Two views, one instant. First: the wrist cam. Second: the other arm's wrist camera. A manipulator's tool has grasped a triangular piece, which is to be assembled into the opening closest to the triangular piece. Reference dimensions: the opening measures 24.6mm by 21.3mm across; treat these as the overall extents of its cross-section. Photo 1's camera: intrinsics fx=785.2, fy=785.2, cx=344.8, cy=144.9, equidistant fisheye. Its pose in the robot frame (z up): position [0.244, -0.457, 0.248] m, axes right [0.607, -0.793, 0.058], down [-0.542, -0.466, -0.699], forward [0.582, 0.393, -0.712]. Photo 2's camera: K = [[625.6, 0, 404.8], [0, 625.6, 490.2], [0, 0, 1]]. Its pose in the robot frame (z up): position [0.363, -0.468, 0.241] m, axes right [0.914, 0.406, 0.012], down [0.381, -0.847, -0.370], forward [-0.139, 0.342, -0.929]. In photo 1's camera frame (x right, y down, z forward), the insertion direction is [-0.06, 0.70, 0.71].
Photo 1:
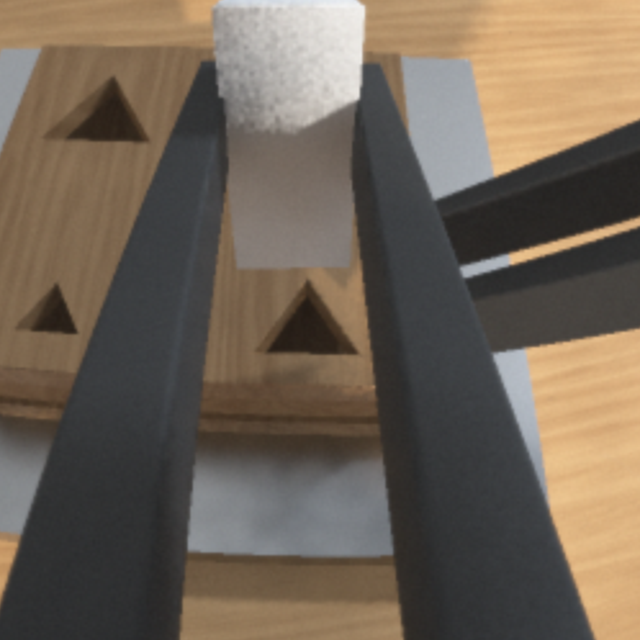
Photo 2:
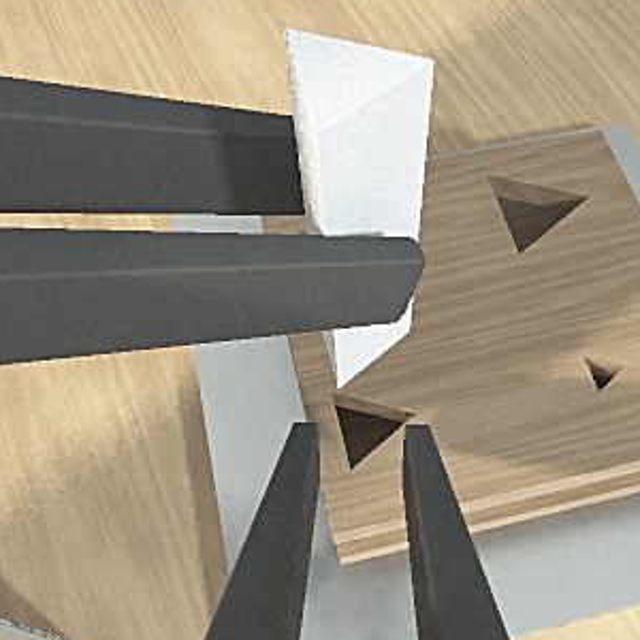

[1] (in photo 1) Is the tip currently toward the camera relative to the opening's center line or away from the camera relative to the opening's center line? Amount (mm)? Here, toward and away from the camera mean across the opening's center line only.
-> toward, 0.2 mm

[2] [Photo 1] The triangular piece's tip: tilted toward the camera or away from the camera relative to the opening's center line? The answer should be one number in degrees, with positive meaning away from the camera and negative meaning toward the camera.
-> -3

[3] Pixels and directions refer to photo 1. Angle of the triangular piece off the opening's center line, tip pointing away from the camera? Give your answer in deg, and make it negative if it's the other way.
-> -3

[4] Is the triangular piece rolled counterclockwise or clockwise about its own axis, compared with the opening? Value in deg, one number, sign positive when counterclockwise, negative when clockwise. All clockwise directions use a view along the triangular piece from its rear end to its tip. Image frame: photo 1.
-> +1

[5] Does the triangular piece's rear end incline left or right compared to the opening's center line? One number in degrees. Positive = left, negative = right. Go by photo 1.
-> +1
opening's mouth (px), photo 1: (306, 327)
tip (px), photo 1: (293, 244)
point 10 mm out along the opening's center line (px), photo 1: (307, 304)
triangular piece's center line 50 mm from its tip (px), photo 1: (289, 43)
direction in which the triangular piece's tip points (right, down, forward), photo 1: [-0.03, 0.73, 0.68]
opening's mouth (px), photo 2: (365, 423)
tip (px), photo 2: (355, 343)
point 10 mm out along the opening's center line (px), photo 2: (364, 405)
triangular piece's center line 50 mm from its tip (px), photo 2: (347, 144)
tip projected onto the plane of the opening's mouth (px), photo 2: (362, 413)
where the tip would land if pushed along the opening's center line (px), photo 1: (292, 327)

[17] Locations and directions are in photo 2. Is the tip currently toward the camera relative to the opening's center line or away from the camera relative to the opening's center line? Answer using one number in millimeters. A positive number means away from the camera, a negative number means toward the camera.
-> +3.4

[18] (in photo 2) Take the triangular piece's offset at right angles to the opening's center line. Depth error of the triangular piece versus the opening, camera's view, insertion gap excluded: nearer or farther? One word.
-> farther
